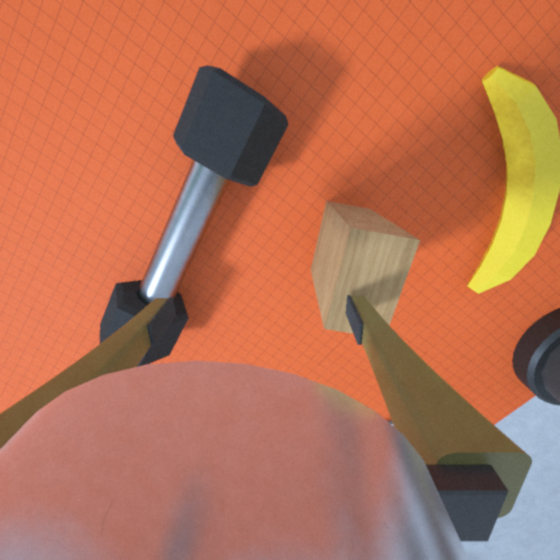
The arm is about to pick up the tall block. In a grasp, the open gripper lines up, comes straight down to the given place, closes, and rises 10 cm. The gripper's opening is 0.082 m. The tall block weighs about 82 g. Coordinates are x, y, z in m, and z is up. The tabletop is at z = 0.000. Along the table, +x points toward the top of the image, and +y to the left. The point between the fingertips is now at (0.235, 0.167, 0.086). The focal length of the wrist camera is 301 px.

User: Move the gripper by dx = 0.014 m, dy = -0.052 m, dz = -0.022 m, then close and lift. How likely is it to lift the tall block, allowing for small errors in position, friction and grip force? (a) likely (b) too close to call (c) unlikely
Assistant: a

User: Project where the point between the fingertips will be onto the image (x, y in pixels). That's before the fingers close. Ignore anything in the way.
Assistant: (361, 263)
